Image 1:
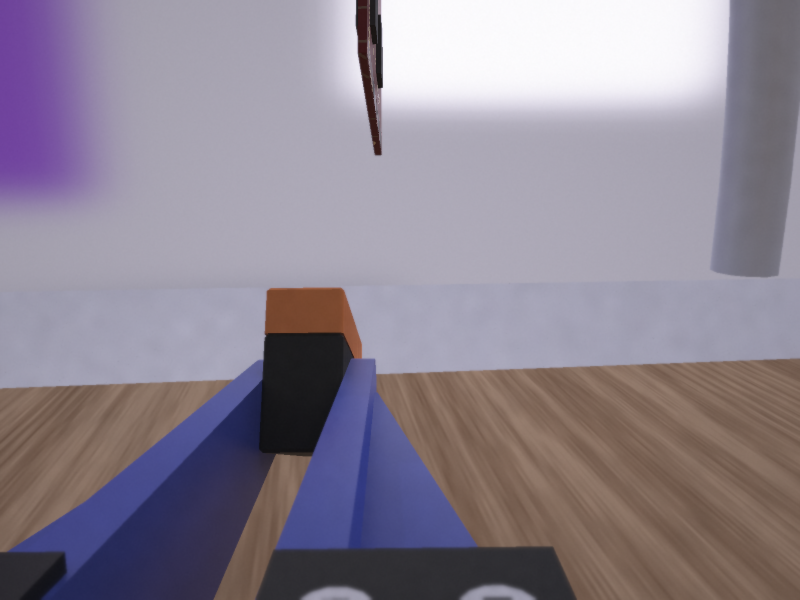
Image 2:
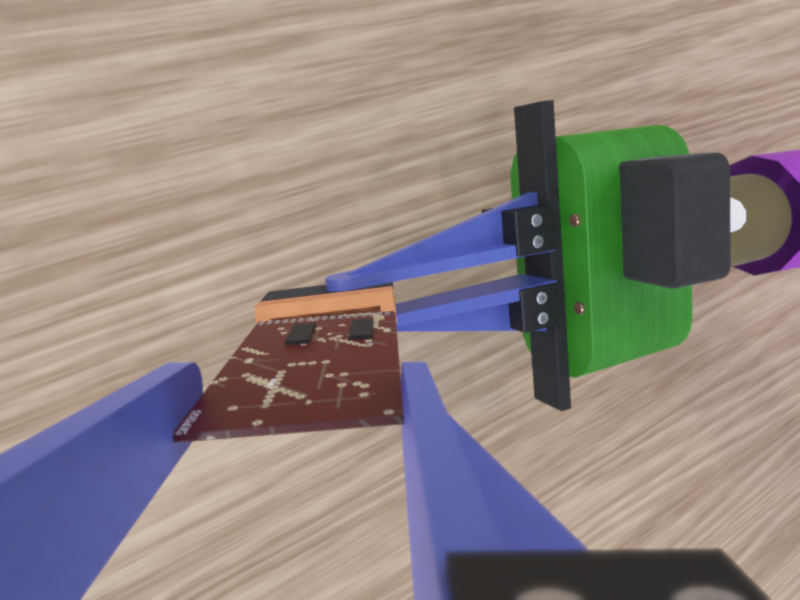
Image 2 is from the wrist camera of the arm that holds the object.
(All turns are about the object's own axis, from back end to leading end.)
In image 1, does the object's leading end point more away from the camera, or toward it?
Toward

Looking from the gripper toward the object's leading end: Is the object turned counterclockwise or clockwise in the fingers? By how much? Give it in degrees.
5° counterclockwise

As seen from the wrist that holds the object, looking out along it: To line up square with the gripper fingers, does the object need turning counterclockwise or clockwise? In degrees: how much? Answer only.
5° clockwise

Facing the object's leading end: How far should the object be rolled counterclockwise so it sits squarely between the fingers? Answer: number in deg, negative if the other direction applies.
5
